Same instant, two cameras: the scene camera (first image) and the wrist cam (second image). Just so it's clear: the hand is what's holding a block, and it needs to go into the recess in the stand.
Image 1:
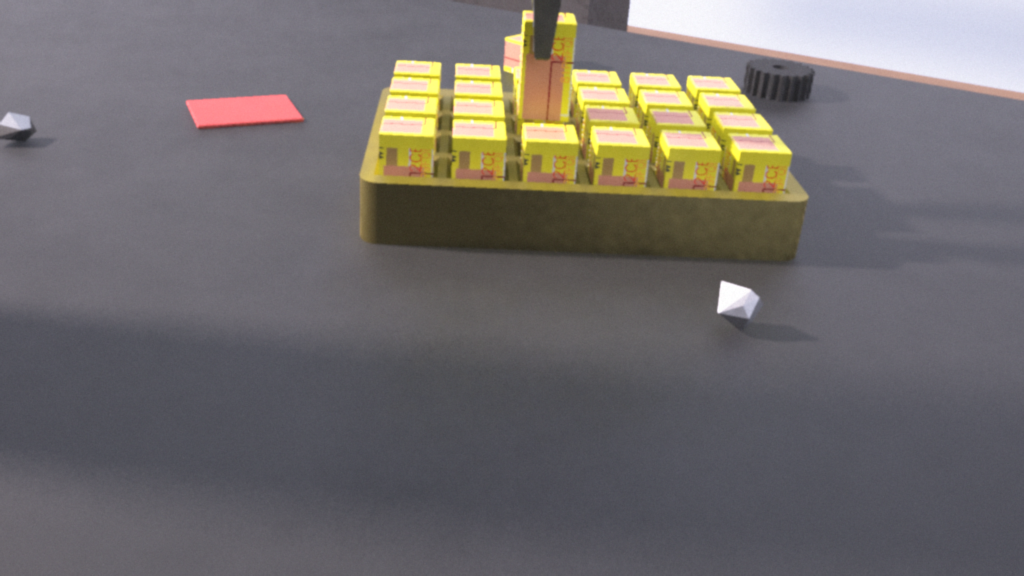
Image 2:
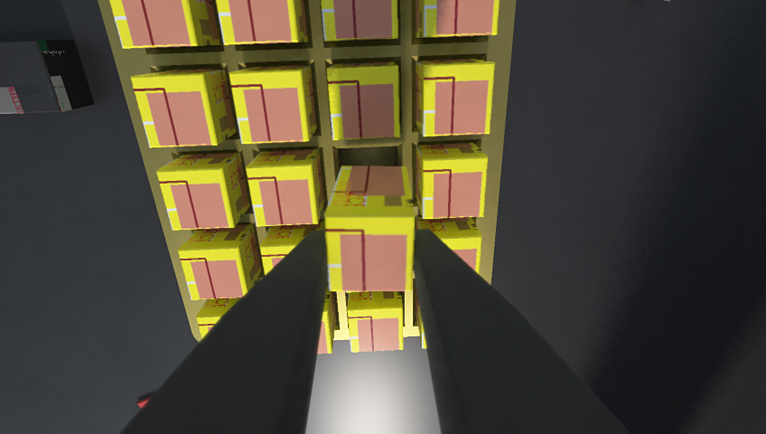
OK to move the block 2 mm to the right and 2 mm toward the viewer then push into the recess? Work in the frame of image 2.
Not yet. That move goes the wrong way. Swing the block's rear end 2° to the right, pivoting on its tip. Roll it 2° anticlockwise, as seen from its rear end. Move the block 2 mm to the left and 2 mm toward the viewer. Then push it straight in.
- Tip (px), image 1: (542, 114)
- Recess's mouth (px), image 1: (542, 147)
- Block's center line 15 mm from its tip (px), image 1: (544, 83)
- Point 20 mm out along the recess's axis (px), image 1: (545, 108)
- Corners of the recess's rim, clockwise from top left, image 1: (516, 138), (565, 140), (569, 157), (518, 155)
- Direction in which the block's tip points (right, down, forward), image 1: [-0.06, 0.90, 0.43]
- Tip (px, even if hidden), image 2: (374, 196)
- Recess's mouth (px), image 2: (369, 177)
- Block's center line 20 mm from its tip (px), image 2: (372, 217)
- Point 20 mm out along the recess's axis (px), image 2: (369, 194)
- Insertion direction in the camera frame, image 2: [-0.03, -0.40, 0.92]
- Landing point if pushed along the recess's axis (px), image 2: (373, 181)
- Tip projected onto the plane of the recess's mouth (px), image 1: (539, 148)
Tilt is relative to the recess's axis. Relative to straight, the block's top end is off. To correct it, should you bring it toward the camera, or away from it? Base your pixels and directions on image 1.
toward
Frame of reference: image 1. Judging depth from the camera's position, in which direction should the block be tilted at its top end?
Toward the camera's position
